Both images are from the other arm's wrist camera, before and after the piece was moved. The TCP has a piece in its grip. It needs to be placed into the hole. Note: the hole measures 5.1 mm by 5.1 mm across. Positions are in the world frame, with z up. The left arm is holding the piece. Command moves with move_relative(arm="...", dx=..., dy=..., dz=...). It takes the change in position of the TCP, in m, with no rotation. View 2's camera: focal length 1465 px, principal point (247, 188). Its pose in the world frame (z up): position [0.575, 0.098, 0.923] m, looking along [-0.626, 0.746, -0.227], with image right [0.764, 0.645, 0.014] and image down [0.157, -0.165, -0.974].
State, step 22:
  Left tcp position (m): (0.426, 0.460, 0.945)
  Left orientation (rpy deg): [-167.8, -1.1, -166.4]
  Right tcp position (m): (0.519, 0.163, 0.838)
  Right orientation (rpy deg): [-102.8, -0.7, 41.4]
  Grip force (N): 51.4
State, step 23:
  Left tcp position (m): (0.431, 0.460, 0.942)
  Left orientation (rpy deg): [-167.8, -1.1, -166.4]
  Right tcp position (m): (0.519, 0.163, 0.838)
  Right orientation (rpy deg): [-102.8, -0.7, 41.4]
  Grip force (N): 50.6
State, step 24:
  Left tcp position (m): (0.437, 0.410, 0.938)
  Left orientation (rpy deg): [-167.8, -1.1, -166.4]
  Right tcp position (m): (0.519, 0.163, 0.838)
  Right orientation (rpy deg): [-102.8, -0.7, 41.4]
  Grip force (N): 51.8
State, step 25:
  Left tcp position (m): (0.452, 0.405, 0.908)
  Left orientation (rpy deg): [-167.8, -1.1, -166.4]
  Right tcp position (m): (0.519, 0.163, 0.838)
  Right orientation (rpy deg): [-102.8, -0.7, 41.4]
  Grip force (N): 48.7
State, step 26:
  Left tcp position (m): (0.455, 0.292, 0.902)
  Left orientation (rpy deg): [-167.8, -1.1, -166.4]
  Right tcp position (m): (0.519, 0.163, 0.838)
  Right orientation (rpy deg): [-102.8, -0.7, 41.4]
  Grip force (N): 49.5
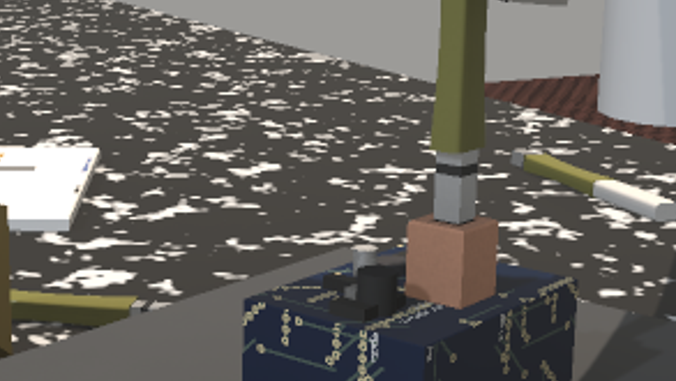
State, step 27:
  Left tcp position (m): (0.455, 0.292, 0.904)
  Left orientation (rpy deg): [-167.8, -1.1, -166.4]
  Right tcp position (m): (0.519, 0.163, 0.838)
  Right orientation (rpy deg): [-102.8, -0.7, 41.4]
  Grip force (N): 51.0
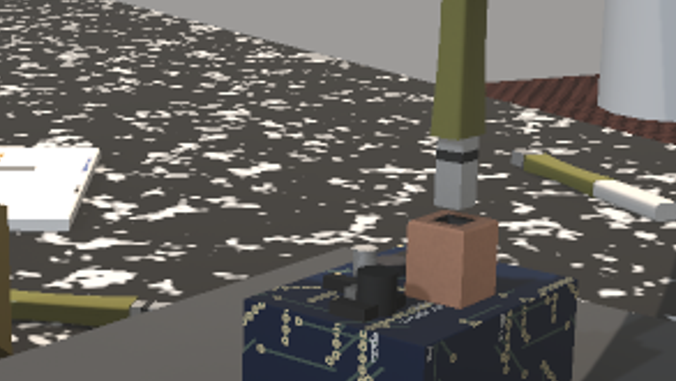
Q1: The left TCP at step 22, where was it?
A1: (0.426, 0.460, 0.945)
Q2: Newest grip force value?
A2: 51.0 N
